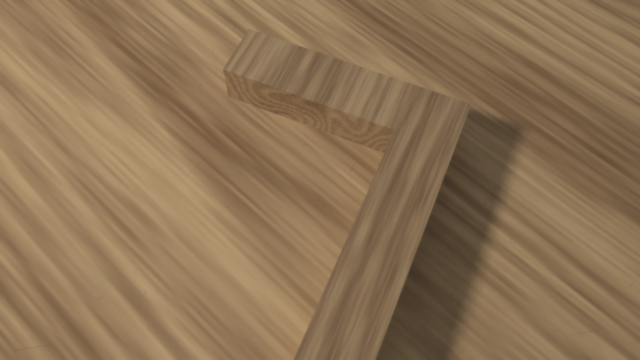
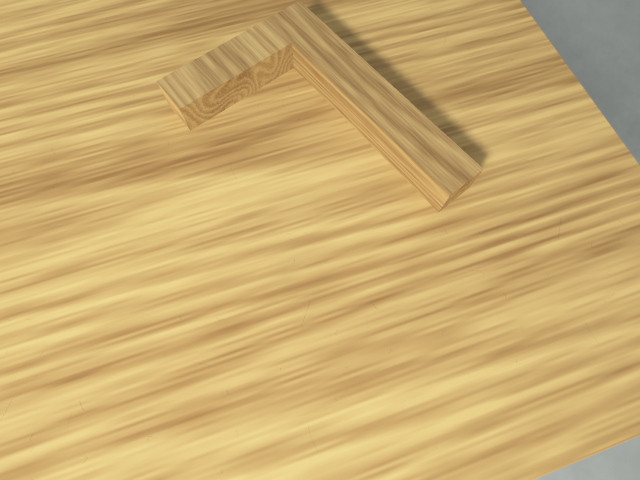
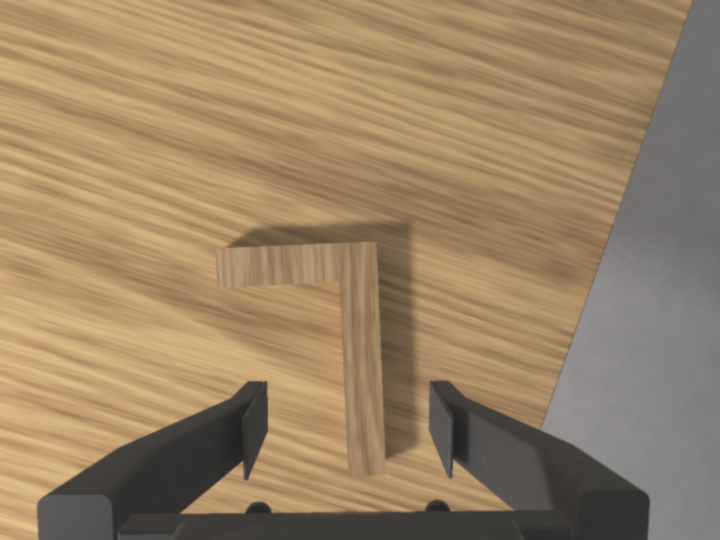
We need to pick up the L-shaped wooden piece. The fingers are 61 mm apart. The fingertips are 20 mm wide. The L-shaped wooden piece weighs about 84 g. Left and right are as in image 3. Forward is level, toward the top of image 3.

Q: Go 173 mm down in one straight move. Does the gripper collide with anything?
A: Yes
